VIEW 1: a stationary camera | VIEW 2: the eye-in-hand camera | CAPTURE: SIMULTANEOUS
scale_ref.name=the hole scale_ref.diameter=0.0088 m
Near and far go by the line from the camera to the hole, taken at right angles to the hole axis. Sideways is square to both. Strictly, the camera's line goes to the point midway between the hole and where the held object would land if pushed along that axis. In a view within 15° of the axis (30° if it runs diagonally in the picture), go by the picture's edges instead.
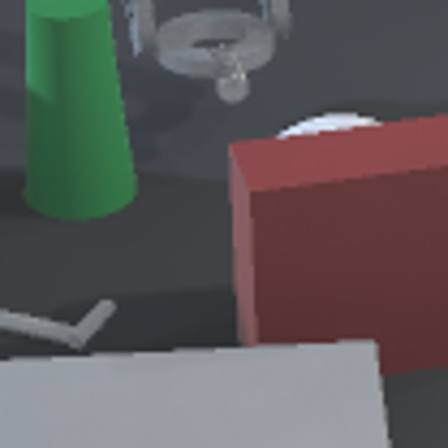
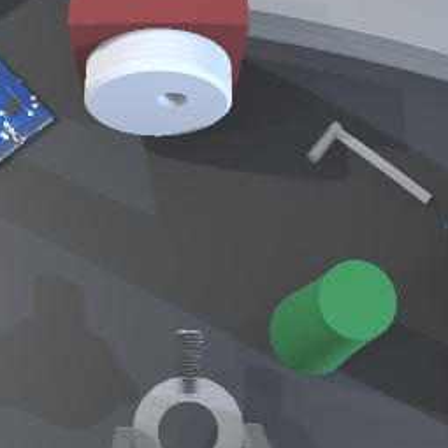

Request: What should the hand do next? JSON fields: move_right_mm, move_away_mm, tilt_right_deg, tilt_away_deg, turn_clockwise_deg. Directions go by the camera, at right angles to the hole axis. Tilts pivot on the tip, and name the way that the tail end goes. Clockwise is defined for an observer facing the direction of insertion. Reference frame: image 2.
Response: {"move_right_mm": -4.3, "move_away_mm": -8.2, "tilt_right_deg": 1, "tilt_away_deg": -1, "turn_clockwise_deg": 0}
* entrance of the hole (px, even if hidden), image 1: [310, 187]
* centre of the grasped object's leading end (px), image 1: [233, 89]
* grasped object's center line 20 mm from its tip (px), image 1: [219, 56]
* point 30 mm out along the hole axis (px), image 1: [283, 128]
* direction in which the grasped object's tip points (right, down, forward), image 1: [0.20, 0.43, -0.88]
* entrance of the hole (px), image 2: [172, 99]
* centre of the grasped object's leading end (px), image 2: [188, 332]
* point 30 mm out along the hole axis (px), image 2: [172, 190]
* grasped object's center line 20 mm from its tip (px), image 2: [188, 402]
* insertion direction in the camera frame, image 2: [-0.02, -1.00, 0.10]
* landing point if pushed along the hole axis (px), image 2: [186, 112]
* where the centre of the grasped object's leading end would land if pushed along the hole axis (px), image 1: [292, 220]
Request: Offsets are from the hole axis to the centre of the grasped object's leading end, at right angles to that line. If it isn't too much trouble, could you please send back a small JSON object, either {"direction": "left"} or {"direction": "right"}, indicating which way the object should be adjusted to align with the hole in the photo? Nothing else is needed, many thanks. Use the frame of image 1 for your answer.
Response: {"direction": "right"}
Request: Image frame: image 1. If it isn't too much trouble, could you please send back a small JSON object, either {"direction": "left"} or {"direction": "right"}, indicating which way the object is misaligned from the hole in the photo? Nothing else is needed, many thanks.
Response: {"direction": "left"}
